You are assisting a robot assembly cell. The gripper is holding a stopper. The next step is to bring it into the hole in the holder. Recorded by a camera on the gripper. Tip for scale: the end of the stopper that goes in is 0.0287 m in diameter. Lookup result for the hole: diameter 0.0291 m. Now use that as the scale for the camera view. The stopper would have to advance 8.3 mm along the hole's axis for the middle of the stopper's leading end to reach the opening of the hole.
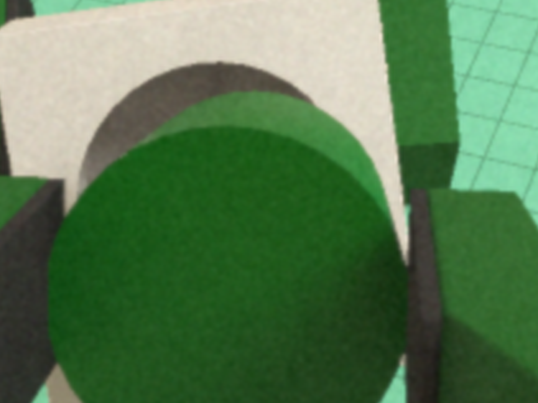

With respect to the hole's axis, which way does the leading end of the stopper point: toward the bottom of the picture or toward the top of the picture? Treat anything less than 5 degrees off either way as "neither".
neither
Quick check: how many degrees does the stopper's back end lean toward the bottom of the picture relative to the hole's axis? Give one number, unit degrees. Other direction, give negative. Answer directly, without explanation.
3.9
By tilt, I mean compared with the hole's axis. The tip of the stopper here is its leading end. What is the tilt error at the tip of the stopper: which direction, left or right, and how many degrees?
Right, 10.6°
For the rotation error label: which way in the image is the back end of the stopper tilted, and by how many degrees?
Left, 10.6°
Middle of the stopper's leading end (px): (255, 222)
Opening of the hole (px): (216, 197)
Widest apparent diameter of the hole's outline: 275 px
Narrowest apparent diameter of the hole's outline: 266 px
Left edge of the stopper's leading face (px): (121, 220)
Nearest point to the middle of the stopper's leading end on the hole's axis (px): (221, 213)
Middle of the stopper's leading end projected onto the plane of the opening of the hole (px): (248, 206)
